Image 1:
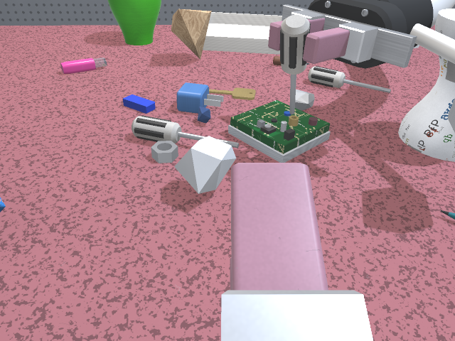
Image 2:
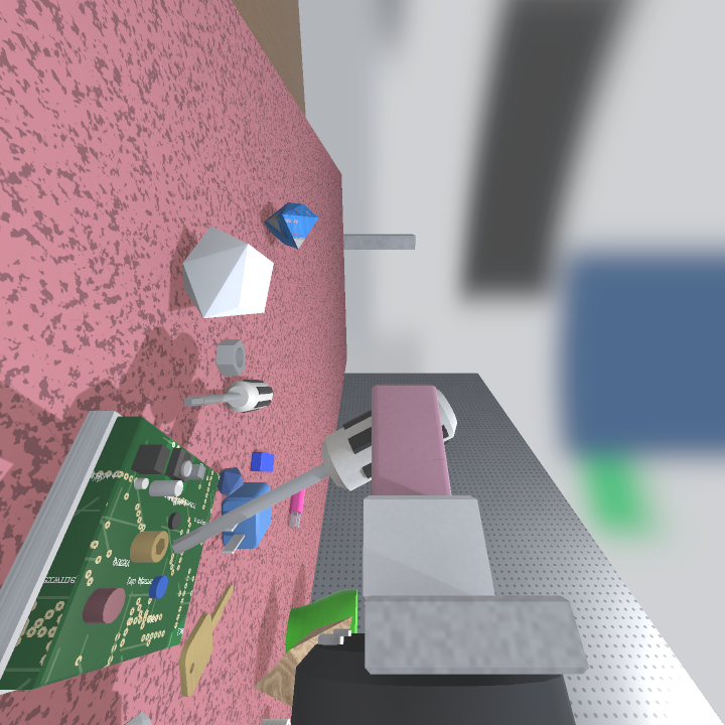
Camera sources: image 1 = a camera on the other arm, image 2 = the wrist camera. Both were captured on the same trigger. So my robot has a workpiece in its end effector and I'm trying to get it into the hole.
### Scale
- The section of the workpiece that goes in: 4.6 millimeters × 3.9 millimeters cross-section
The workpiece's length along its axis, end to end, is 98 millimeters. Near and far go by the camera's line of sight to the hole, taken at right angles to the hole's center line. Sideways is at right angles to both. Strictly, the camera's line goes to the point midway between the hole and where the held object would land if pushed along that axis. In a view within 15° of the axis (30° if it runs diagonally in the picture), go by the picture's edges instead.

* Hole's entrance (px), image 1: (294, 117)
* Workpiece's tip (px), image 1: (292, 112)
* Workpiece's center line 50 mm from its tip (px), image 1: (293, 72)
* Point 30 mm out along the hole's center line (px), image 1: (298, 85)
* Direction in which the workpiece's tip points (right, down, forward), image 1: [0.13, 0.49, 0.86]
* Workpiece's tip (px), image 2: (176, 547)
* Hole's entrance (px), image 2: (160, 546)
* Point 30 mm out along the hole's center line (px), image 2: (256, 546)
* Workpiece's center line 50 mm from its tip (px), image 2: (316, 474)
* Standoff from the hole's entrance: 3.6 mm
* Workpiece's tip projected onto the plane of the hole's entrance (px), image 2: (165, 547)
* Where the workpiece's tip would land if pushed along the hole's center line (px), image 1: (291, 116)
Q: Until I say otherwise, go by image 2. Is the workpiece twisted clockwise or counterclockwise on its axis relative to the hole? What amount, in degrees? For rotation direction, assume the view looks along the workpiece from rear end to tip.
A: Can't tell exactly from this view: somewhere between 13° clockwise and 15° counterclockwise. A closer look or another angle would help.
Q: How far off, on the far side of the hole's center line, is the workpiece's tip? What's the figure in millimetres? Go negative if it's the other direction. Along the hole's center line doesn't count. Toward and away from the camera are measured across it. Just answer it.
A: 2.8
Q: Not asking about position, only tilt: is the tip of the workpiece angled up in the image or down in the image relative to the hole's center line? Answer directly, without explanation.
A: Down
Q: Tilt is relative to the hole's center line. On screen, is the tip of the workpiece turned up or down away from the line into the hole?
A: down
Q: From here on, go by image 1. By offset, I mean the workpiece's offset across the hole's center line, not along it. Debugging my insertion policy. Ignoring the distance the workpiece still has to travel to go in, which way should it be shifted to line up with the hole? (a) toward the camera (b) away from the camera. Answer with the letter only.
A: a
